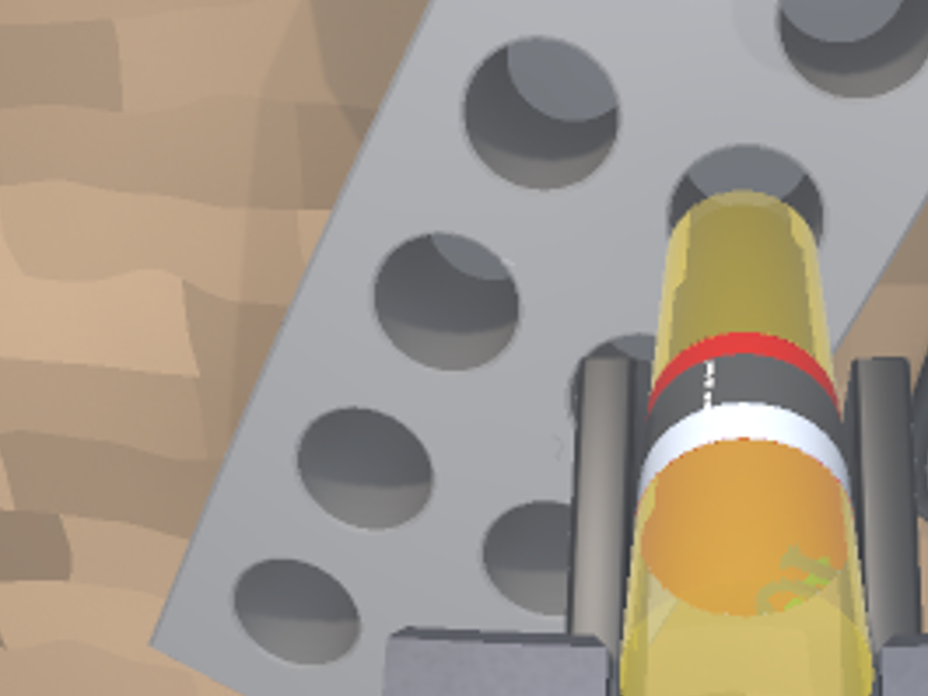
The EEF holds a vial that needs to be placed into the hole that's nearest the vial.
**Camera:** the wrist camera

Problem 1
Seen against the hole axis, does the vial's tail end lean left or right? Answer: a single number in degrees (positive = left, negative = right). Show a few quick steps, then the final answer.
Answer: Leading end at (741, 257)
50 mm back along its center line: (744, 548)
If it were straight, that would be at (740, 521)
The difference has a component of 4.1 px right
At about 15.08 px/mm, that's 4.1 / 15.08 = 0.3 mm
Its tail end leans asin(0.3 / 50) = 0° that way
Final answer: 0
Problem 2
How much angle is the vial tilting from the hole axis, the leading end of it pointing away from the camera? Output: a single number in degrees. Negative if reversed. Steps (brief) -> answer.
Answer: Leading end at (741, 257)
50 mm back along its center line: (744, 548)
If it were straight, that would be at (740, 521)
The difference has a component of 27.4 px away from the camera
At about 12.58 px/mm, that's 27.4 / 12.58 = 2.2 mm
Its tail end leans asin(2.2 / 50) = 3° that way, so its leading end points toward the camera
Final answer: -3
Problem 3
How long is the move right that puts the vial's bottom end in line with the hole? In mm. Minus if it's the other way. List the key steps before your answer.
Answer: Leading end at (741, 257), hole at (746, 221)
Gap along the axis ≈ 10.9 mm
Pushed straight in, it lands at (742, 221)
Its miss has a component of 4.5 px left
Scale that way ≈ 9.46 px/mm
Offset = 4.5 / 9.46 = 0.5 mm
Final answer: 0.5
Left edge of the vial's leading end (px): (674, 257)
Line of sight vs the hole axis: 19 degrees
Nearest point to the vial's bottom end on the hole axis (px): (746, 257)
